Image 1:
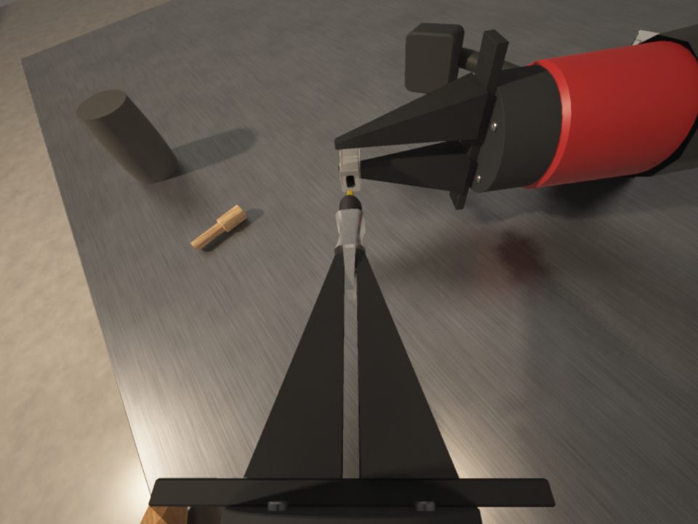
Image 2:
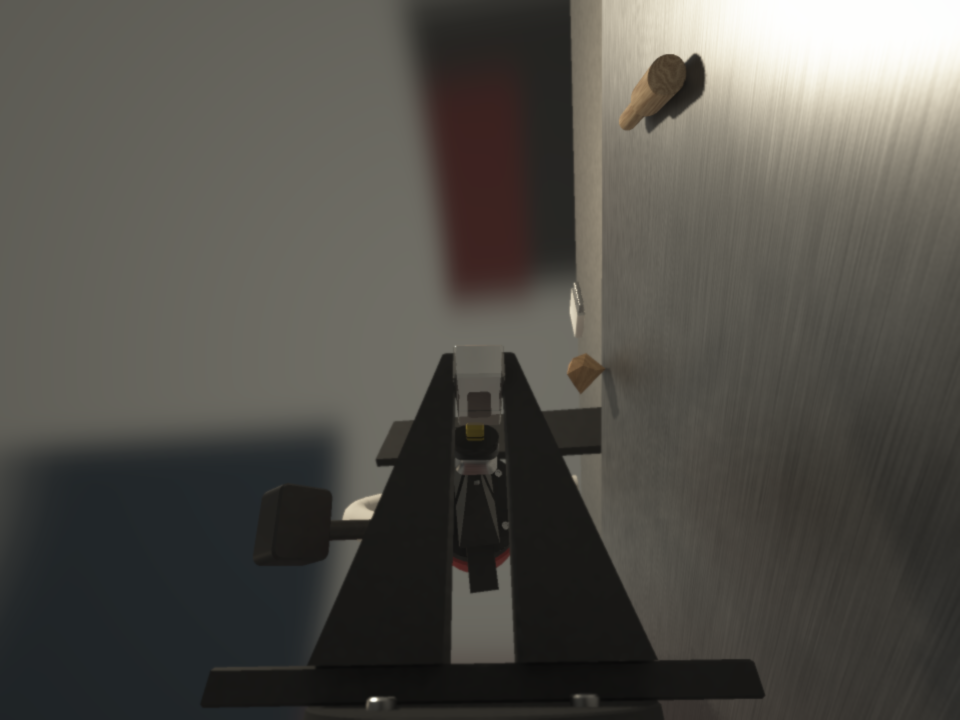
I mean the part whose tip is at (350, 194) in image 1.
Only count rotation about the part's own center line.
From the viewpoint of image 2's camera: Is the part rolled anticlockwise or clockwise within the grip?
clockwise
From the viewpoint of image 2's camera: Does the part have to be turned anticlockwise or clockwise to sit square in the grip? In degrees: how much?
anticlockwise, 6°
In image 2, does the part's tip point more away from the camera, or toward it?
toward
